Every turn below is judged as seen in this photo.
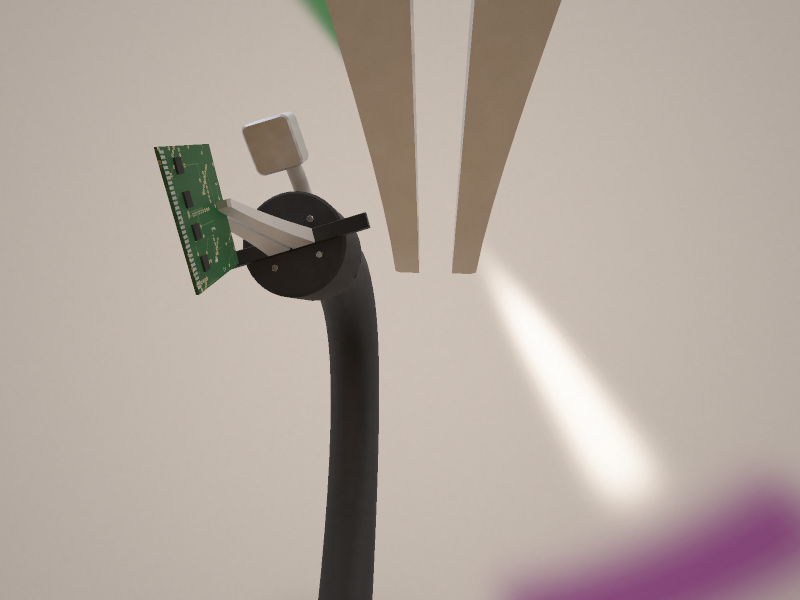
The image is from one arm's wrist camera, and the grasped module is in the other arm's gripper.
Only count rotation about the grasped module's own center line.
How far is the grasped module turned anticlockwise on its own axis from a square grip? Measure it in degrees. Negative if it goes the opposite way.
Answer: -9
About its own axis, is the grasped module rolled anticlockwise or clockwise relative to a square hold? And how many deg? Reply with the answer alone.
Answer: 9° clockwise
